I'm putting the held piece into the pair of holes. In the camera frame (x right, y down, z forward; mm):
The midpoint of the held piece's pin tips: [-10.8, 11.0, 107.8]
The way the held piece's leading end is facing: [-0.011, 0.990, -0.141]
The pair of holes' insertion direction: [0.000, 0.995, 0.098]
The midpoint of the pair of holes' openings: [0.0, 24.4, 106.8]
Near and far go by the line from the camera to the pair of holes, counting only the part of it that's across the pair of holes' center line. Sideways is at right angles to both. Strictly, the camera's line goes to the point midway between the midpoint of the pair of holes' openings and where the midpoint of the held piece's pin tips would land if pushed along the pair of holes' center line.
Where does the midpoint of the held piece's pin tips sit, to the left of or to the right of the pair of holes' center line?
Left

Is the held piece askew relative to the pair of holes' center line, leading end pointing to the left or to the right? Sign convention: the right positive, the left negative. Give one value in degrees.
-1

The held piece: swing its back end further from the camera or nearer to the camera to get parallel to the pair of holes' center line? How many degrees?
Nearer, 14°

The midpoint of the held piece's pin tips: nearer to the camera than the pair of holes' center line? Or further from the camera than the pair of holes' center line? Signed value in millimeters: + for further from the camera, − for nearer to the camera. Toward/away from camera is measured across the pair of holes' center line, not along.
3
